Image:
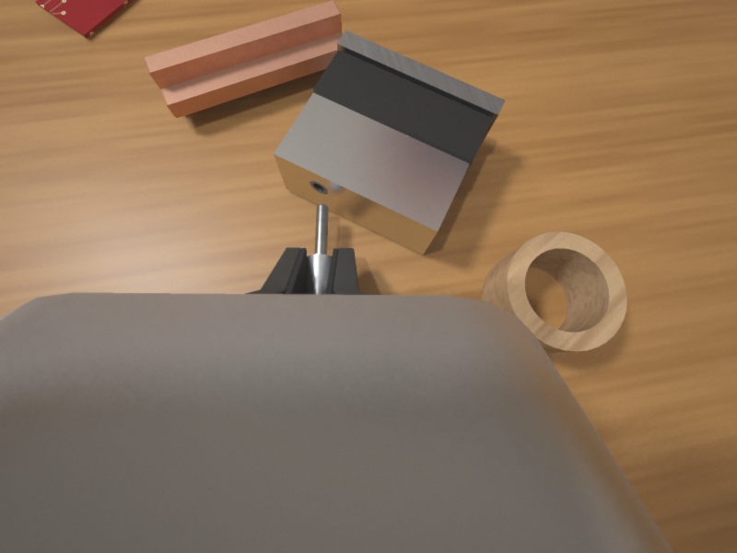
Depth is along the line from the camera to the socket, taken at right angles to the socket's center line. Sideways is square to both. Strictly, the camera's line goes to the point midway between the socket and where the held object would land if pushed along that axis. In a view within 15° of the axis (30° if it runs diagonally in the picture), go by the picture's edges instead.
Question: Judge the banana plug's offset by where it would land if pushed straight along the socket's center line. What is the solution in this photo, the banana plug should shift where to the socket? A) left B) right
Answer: A
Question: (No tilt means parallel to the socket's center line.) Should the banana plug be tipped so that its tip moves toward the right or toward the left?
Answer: Its tip should move toward the right.
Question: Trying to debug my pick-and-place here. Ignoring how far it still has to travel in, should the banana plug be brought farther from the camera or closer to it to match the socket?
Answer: Closer
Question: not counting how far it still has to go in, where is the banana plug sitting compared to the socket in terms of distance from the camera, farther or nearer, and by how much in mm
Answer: farther, 3.2 mm
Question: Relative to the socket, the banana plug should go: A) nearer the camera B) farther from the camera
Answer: A
